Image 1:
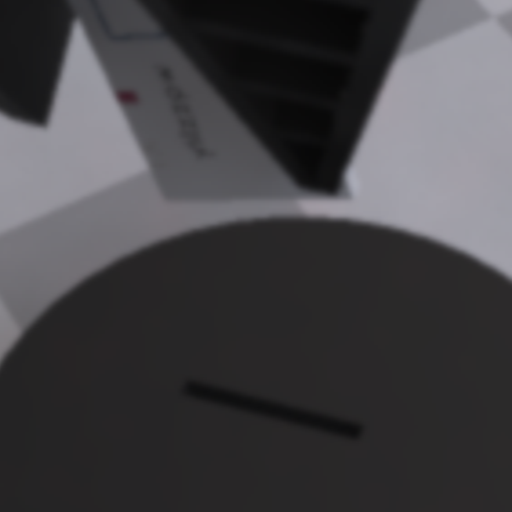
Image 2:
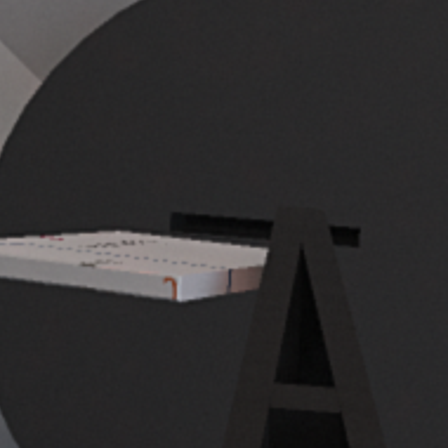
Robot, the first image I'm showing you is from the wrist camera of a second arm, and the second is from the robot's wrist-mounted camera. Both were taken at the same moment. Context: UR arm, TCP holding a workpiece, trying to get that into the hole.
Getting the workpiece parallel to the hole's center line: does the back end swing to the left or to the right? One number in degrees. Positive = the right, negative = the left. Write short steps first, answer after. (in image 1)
Leading end at (260, 195)
10 mm back along its center line: (230, 125)
If it were straight, that would be at (257, 129)
The difference has a component of 26.0 px to the left
At about 9.23 px/mm, that's 26.0 / 9.23 = 2.8 mm
Its back end leans asin(2.8 / 10) = 16° that way, so its leading end points to the right
So: 16
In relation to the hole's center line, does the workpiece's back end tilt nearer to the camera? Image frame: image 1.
no
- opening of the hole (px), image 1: (271, 409)
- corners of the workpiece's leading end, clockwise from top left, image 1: (172, 189), (360, 187), (354, 200), (165, 202)
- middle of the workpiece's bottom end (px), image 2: (221, 253)
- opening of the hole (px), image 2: (265, 229)
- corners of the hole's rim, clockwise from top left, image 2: (170, 211), (360, 227), (359, 247), (169, 231)
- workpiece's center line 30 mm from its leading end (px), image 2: (63, 270)
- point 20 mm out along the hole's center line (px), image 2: (245, 245)
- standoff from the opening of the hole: 38.4 mm
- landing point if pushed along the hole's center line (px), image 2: (264, 222)
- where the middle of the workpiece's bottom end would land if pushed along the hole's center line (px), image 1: (272, 403)
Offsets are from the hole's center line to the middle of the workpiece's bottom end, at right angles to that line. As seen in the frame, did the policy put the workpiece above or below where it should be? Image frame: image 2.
Above
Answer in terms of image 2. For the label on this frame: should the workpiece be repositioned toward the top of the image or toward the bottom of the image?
Bottom
